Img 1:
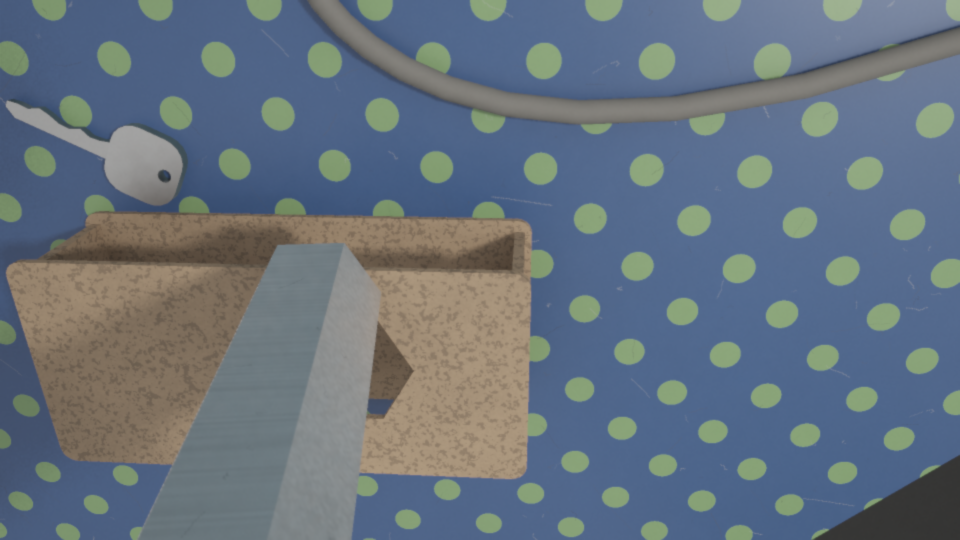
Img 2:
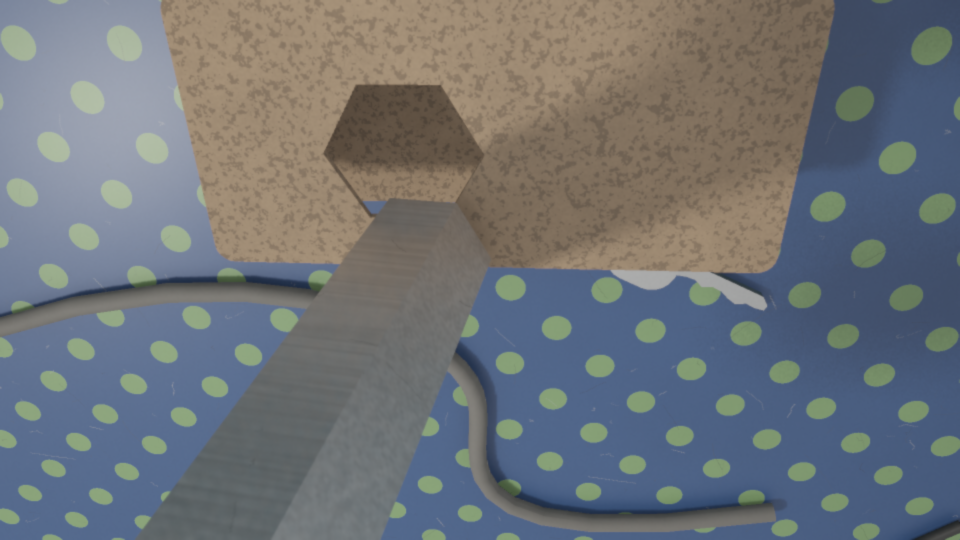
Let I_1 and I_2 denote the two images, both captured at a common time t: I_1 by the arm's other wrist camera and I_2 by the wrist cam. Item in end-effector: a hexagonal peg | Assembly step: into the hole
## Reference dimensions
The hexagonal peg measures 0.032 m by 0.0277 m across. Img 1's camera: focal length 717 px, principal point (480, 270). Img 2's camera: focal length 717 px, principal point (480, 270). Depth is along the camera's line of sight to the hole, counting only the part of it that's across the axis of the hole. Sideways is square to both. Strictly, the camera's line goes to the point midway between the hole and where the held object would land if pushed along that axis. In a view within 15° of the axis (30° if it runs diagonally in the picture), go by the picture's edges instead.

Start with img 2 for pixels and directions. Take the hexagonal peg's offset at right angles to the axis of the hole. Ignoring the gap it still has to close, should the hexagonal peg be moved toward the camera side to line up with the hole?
Yes

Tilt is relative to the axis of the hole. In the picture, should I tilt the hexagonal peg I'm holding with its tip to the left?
Yes
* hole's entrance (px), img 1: (345, 368)
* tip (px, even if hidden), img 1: (317, 293)
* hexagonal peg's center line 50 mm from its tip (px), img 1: (281, 412)
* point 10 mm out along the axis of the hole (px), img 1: (336, 390)
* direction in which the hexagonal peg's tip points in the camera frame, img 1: [-0.07, -0.42, 0.90]
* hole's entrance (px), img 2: (403, 154)
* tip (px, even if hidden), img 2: (427, 250)
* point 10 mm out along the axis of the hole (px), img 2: (395, 172)
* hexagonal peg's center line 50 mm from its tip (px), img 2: (353, 382)
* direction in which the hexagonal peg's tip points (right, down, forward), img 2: [0.21, -0.50, 0.84]
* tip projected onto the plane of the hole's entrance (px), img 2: (428, 246)
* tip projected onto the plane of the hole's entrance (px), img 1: (319, 289)

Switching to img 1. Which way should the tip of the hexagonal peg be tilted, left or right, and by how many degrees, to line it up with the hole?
Right, 7 degrees
